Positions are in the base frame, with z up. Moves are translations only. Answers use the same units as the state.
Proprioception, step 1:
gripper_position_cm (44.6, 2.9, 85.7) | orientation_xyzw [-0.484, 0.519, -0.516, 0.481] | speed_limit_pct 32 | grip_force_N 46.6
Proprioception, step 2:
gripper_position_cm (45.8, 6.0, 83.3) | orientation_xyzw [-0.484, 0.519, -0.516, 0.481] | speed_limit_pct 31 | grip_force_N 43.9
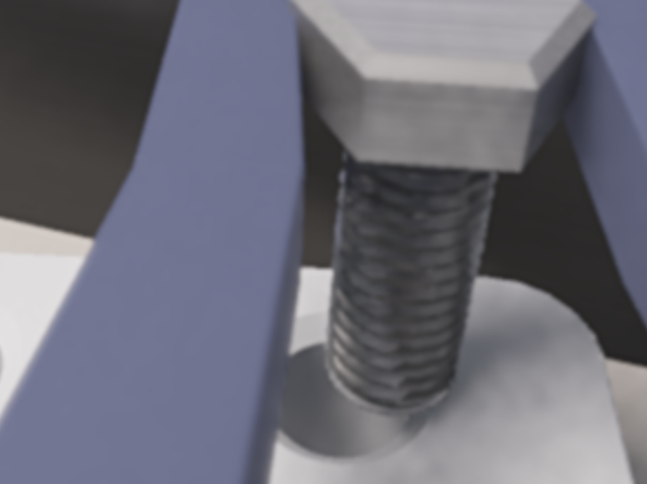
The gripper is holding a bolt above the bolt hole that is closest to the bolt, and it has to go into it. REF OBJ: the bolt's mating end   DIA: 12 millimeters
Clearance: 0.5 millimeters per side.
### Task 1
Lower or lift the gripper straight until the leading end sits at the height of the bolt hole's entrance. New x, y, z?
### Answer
(45.8, 6.0, 83.1)

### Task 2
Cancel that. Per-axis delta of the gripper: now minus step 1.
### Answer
(1.2, 3.1, -2.4)

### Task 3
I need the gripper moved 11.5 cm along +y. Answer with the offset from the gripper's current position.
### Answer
(0.0, 11.5, 0.0)
